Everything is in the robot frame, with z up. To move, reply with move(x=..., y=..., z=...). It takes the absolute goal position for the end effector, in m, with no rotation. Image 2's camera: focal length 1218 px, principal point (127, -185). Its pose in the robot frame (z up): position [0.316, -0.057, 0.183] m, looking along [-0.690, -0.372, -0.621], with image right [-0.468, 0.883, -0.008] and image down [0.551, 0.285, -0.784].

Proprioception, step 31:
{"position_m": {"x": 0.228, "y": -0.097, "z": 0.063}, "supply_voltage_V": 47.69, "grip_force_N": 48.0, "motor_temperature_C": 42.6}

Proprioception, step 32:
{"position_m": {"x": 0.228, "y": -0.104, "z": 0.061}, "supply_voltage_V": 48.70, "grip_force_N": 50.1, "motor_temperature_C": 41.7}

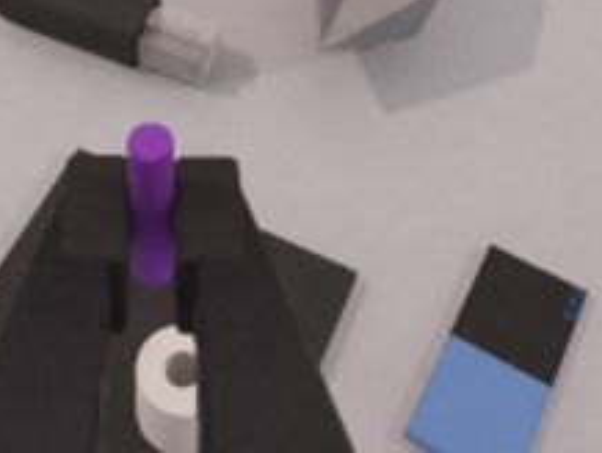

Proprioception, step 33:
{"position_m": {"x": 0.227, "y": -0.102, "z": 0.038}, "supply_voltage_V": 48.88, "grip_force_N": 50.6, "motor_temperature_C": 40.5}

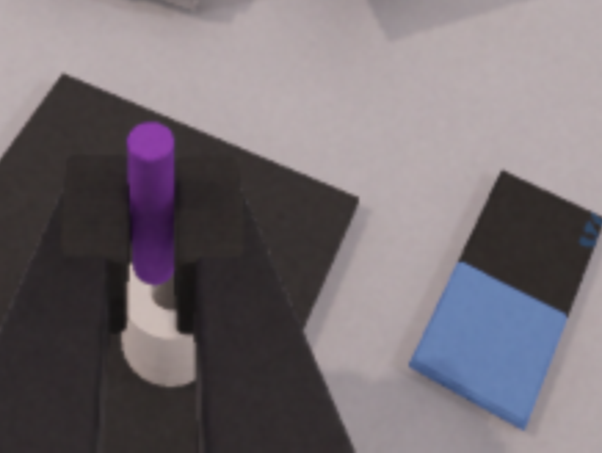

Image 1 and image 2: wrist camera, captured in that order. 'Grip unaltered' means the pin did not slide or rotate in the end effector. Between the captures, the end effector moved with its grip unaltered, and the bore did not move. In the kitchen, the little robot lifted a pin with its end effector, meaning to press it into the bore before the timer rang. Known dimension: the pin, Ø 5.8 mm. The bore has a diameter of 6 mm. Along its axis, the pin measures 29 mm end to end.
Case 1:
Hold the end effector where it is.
move(x=0.227, y=-0.102, z=0.038)

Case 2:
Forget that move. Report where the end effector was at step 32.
{"x": 0.228, "y": -0.104, "z": 0.061}

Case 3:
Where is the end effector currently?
{"x": 0.227, "y": -0.102, "z": 0.038}

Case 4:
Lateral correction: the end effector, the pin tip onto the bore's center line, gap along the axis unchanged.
move(x=0.224, y=-0.101, z=0.038)
